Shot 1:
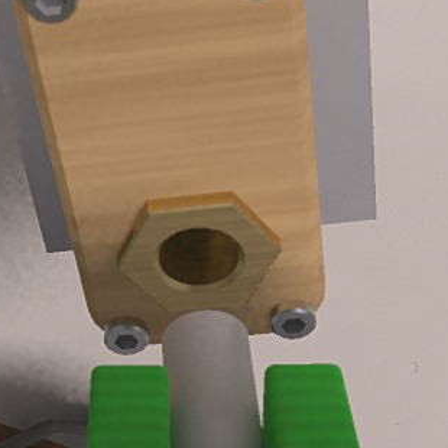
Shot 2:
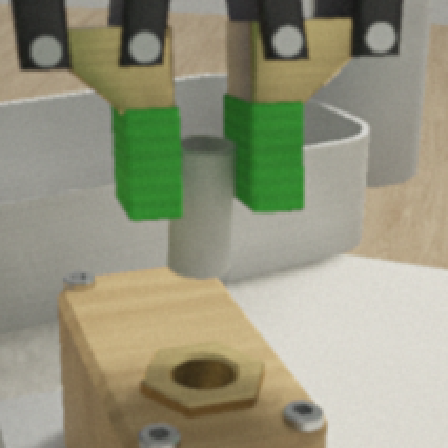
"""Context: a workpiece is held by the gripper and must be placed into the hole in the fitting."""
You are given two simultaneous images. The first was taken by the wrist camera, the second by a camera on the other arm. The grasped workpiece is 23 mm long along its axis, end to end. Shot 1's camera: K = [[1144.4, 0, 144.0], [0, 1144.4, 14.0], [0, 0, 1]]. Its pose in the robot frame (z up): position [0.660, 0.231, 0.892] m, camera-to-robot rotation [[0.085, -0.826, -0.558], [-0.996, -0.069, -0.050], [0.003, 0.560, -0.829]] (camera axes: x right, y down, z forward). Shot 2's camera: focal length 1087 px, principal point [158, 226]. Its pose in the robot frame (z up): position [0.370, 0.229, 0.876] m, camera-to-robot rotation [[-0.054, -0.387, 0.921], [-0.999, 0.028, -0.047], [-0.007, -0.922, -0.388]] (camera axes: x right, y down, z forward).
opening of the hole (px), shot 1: [199, 260]
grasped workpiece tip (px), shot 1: [204, 339]
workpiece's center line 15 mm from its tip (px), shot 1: [215, 442]
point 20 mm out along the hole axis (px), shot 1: [205, 375]
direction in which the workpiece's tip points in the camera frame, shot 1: [-0.04, -0.56, 0.83]
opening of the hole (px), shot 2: [203, 370]
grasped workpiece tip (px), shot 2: [198, 266]
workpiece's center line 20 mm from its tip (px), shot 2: [203, 159]
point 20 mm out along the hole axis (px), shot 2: [204, 270]
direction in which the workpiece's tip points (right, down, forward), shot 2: [-0.03, 0.92, 0.39]
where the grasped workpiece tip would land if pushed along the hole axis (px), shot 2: [197, 357]
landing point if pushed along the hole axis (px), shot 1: [198, 235]
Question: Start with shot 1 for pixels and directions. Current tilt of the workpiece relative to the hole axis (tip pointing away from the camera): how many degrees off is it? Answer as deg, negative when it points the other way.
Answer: -0.3
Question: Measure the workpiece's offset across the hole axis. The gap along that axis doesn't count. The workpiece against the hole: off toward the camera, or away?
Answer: toward the camera
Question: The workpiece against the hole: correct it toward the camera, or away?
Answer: away
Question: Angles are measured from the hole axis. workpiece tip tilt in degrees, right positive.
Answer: -2.1
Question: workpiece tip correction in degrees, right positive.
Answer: 2.1
